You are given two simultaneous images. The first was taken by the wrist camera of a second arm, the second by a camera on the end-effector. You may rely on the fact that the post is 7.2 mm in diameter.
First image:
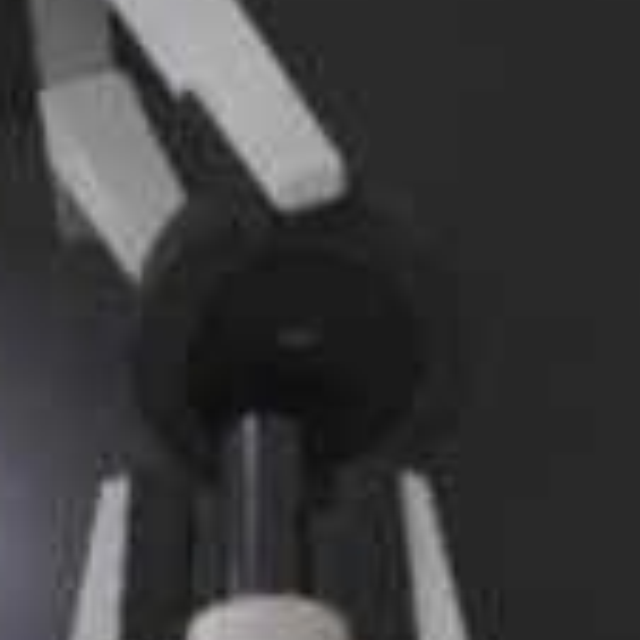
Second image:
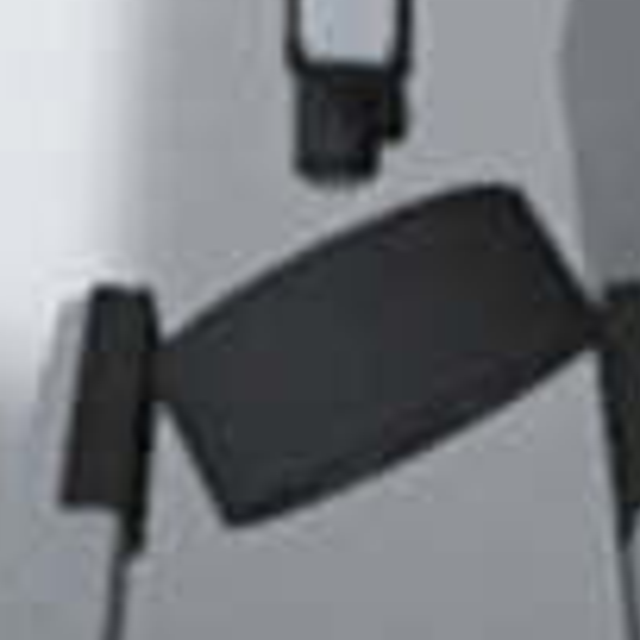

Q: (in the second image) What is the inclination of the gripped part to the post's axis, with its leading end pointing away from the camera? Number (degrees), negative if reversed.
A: 3
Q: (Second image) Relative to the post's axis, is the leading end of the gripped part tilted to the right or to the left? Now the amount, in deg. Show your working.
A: Leading end at (336, 285)
10 mm back along its center line: (397, 393)
If it were straight, that would be at (335, 408)
The difference has a component of 61.9 px to the right
At about 13.16 px/mm, that's 61.9 / 13.16 = 4.7 mm
Its tail end leans asin(4.7 / 10) = 28° that way, so its leading end points to the left
Final answer: Left, 28 degrees
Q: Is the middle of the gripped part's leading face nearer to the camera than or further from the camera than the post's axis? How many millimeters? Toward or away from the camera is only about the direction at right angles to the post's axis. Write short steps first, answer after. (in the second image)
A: The second image: leading end at (336, 285), post at (336, 183)
The first image: leading end at (303, 364), post at (263, 428)
Let g be the gap along the axis, d the offset away from the second image's camera, and s the offset to the right in the second image
s ≈ 0.2 mm
In the second image it looks 8.2 mm out along the axis: 0.97 g + 0.25 d = 8.2
In the first image it looks 3.8 mm across the axis (right is positive): 1.0 d + 0.03 s = 3.8
Solving: g = 7.5 mm, d = 3.8 mm
Final answer: Further, 3.8 mm
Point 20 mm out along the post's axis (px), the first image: (260, 269)
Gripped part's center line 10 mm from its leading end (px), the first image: (295, 326)
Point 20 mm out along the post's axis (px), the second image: (332, 436)
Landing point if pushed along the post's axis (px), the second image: (337, 195)
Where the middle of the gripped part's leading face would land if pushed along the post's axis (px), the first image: (306, 427)
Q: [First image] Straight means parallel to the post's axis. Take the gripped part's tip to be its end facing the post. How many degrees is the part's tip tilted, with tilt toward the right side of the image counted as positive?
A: 3°
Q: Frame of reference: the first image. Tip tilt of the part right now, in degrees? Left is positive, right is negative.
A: -3°
